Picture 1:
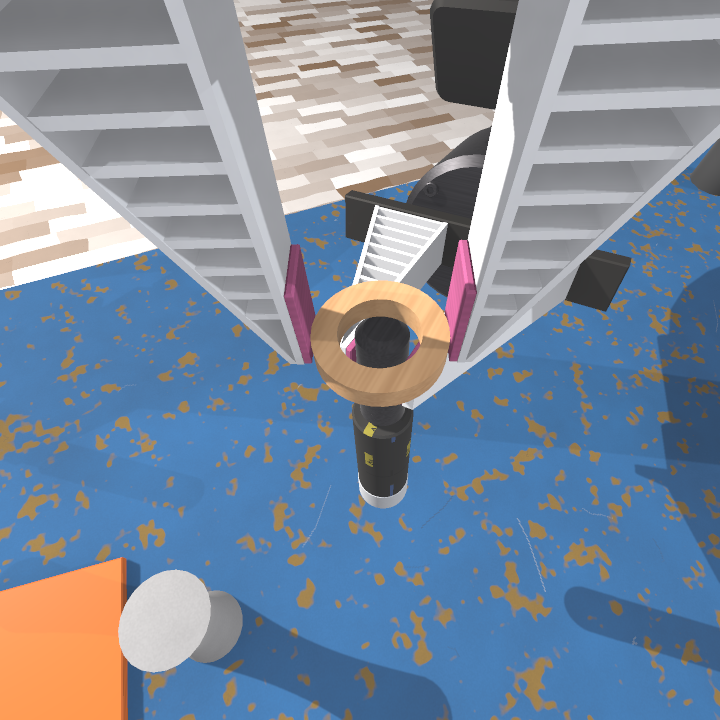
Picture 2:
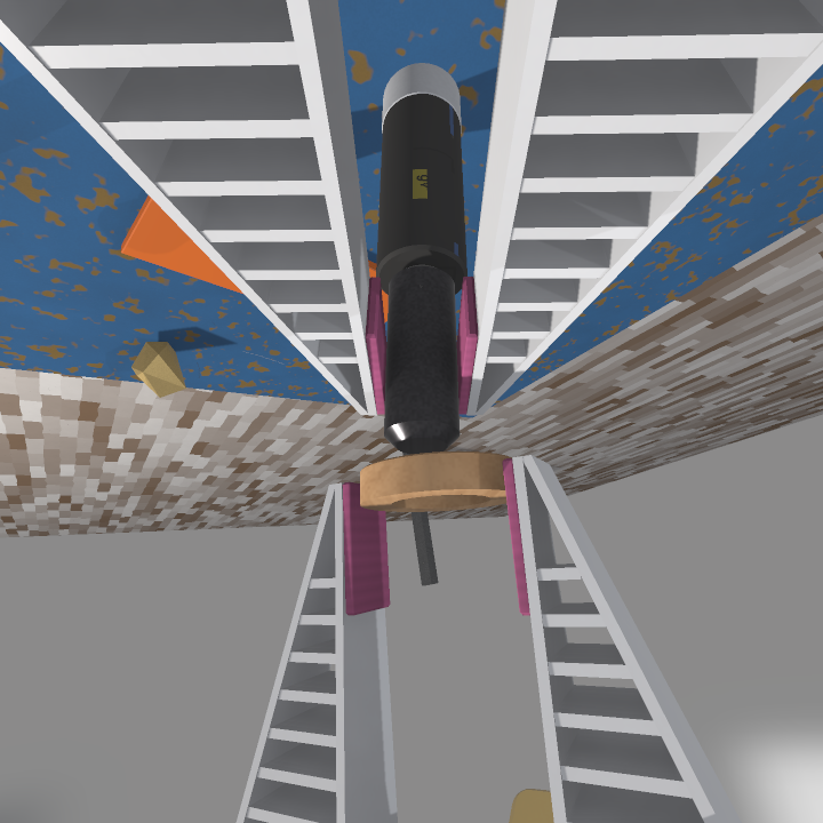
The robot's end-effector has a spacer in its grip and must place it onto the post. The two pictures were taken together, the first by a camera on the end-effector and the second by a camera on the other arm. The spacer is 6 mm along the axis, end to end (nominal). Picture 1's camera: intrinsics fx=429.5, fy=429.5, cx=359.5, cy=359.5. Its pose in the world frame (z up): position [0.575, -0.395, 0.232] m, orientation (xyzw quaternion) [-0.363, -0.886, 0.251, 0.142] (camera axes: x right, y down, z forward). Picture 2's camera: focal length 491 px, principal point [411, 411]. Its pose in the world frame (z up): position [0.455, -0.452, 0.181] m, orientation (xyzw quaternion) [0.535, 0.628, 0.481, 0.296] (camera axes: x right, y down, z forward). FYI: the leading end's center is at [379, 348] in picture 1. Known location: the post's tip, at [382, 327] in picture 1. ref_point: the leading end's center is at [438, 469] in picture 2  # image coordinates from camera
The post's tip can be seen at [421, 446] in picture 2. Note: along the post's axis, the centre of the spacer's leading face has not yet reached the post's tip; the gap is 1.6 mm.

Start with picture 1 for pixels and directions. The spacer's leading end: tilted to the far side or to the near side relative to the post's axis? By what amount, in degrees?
Far side, 7°

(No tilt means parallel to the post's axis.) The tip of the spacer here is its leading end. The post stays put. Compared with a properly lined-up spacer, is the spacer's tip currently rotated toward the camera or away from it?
The tip is rotated 7° away from the camera.
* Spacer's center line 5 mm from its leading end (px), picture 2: [440, 498]
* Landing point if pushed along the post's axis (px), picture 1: [379, 353]
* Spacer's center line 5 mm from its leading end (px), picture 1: [379, 333]

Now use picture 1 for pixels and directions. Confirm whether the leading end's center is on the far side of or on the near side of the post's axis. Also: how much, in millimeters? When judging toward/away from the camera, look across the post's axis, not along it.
Near side, 7.5 mm
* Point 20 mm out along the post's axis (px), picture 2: [421, 577]
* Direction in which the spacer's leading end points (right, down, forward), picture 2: [-0.05, -0.95, 0.31]
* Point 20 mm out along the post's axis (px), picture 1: [381, 252]
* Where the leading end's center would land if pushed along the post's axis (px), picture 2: [438, 460]

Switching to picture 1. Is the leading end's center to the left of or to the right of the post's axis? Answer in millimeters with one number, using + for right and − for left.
-0.5
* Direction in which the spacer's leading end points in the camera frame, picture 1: [0.05, 0.54, 0.84]

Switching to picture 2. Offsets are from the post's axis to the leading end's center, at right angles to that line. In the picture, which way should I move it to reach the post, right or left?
left

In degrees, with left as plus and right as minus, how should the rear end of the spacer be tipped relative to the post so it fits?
+3°

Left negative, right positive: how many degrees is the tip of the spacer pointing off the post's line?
-3°
